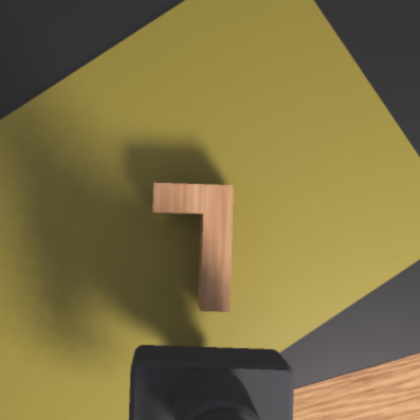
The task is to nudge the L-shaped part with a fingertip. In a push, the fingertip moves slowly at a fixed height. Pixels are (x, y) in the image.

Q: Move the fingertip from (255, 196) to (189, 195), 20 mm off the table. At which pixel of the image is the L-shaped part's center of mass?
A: (204, 233)

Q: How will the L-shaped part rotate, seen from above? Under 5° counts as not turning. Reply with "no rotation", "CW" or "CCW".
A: CCW
